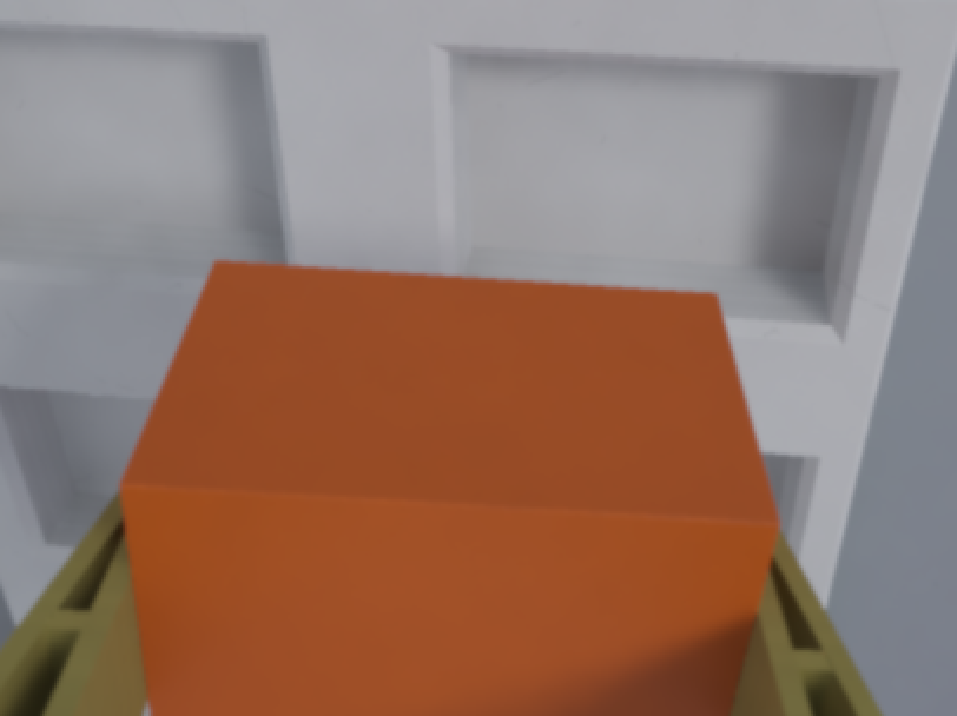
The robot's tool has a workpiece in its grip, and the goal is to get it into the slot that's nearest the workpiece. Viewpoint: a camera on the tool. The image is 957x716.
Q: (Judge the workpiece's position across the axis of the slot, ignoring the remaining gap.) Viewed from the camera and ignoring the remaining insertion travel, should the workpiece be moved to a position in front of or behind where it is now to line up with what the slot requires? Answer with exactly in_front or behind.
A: in_front

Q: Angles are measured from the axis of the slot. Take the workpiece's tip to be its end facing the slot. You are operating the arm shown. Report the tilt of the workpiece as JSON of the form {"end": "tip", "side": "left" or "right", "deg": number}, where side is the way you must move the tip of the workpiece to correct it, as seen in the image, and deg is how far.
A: {"end": "tip", "side": "right", "deg": 6.9}

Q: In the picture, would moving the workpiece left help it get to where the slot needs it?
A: No

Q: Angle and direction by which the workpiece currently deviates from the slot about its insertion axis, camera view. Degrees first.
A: 4.1° clockwise

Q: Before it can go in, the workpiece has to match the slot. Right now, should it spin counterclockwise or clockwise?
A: counterclockwise

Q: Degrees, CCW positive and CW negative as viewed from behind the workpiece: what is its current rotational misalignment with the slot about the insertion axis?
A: -4.1°

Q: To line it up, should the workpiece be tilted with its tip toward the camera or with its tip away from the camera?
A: Tilt it 4.7° with its tip toward the camera.

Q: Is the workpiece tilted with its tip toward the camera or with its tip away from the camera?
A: It's tilted 4.7° with its tip away from the camera.

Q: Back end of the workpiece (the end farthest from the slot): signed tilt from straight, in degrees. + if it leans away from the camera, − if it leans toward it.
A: -4.7°
